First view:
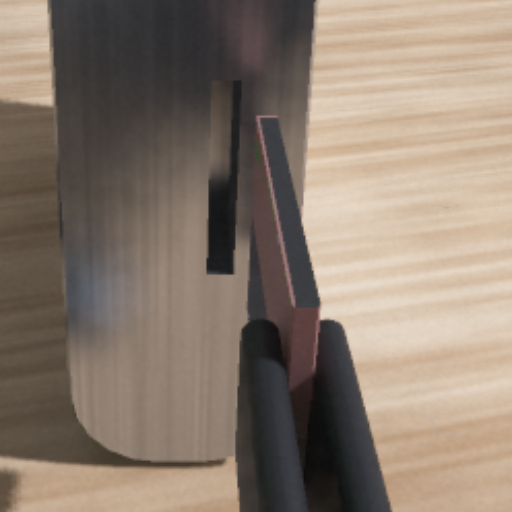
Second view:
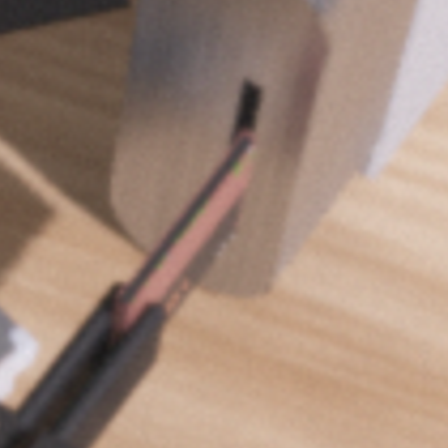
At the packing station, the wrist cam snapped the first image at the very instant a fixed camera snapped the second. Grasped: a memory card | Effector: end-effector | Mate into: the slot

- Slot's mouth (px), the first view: (223, 182)
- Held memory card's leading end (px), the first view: (261, 216)
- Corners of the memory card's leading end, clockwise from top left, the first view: (256, 114), (276, 115), (265, 307), (246, 307)
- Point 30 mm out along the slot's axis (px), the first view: (240, 355)
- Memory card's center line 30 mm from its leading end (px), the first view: (293, 414)
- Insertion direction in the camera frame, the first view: [0.00, -0.44, 0.90]
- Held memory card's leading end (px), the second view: (241, 181)
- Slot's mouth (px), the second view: (242, 133)
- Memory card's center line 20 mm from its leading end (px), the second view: (163, 283)
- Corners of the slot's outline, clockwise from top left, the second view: (243, 76), (264, 88), (242, 188), (222, 176)
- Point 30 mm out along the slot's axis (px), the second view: (125, 285)
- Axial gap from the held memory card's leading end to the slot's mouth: 7 mm
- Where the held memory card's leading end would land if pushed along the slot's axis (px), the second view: (265, 148)
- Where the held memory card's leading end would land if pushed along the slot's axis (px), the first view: (256, 186)
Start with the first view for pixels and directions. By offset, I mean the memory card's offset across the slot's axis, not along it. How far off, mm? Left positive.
-4 mm
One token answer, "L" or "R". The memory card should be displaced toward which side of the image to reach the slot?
L
